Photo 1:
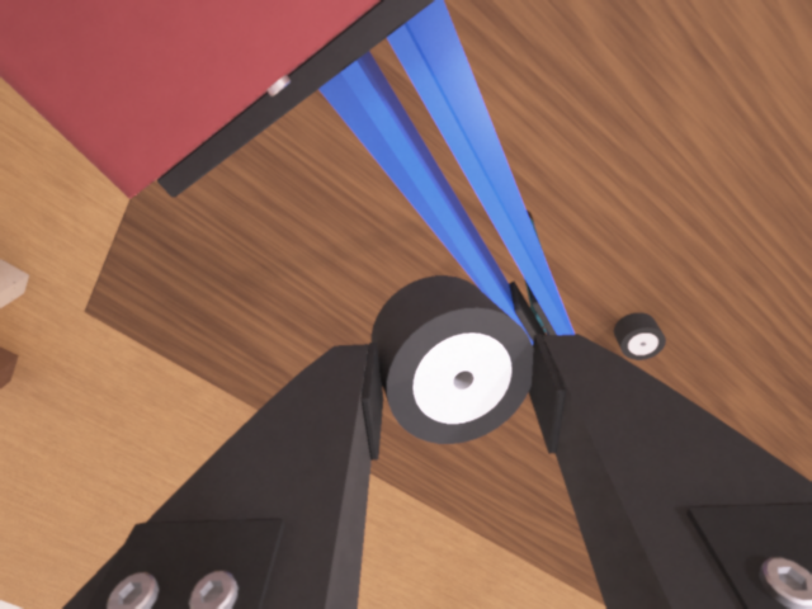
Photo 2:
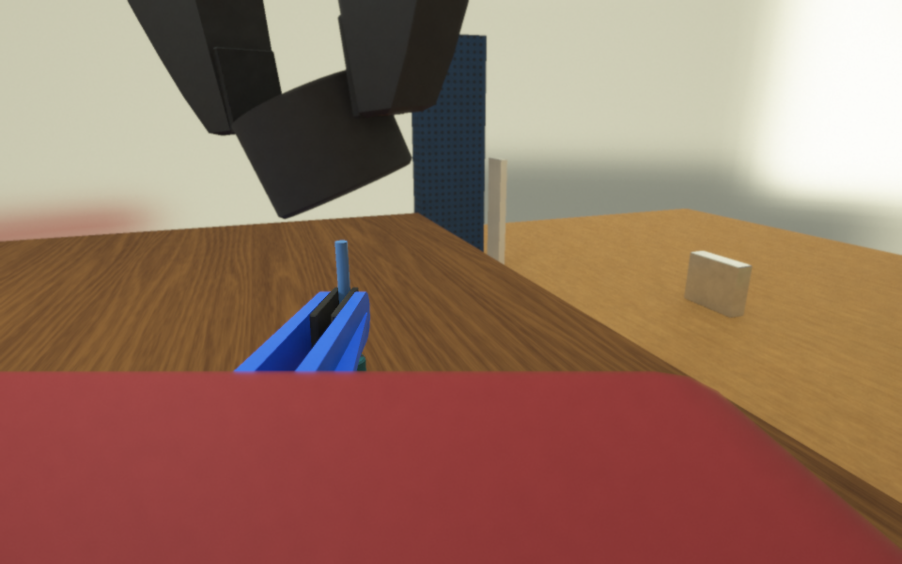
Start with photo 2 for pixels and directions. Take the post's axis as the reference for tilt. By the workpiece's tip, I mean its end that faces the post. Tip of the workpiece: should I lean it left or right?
Left.
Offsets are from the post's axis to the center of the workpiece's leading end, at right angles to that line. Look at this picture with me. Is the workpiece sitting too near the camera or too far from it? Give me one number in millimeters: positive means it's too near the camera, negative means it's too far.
+57 mm
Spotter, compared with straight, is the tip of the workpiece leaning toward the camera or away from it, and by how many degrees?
Toward the camera, 6°
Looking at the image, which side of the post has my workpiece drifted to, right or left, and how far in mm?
Right, 2 mm
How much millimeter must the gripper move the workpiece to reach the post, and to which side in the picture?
2 mm to the left
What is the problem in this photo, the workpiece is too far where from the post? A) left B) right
B
